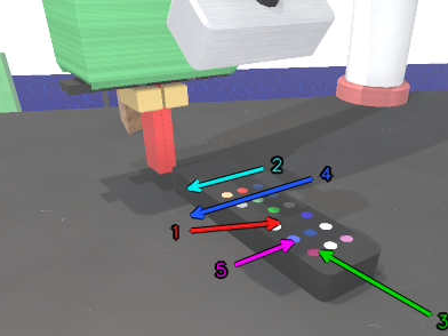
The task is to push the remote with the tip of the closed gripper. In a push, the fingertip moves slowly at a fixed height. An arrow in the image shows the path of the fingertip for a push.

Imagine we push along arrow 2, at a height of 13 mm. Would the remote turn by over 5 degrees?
Yes.
